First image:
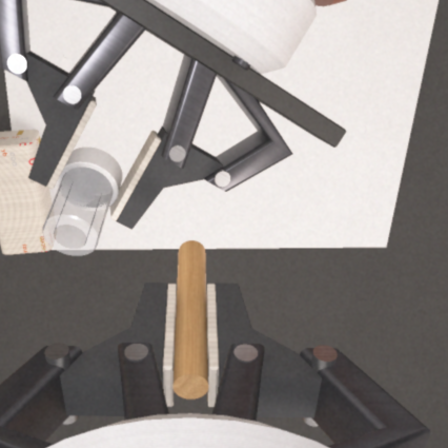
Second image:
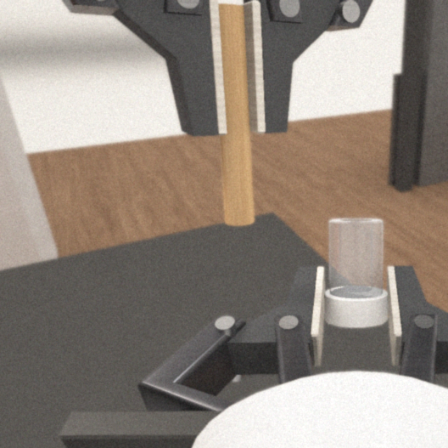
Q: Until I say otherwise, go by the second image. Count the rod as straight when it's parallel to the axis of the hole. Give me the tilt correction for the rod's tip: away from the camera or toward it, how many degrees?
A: Toward the camera, 13°
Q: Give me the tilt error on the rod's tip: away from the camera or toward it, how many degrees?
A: Away from the camera, 13°
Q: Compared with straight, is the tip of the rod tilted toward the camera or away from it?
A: The tip is tilted 13° away from the camera.
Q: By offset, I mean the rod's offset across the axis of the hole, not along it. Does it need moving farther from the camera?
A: Yes.
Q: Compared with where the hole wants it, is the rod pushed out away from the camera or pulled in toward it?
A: Pulled in
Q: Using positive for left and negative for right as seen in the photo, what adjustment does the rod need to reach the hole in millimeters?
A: -30.4 mm
